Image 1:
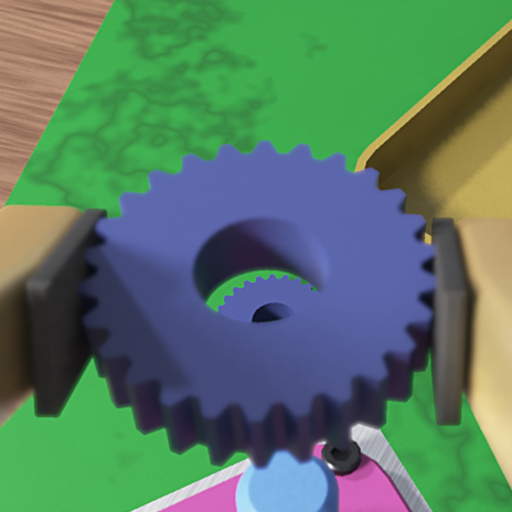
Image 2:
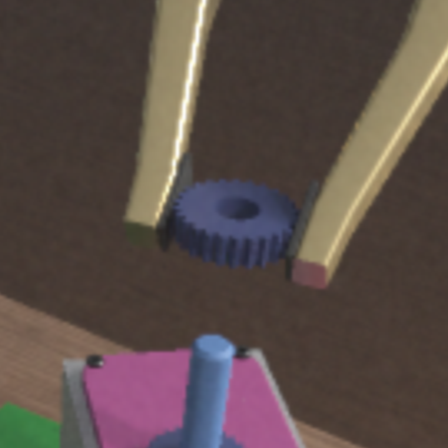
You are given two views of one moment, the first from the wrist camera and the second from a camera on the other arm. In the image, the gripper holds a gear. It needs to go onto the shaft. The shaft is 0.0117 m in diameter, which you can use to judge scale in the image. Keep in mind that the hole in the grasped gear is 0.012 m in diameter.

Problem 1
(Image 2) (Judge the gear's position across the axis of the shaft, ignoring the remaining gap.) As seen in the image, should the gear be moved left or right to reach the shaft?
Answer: Left

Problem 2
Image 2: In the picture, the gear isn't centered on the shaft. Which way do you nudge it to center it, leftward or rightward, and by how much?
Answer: Leftward, 1.4 mm
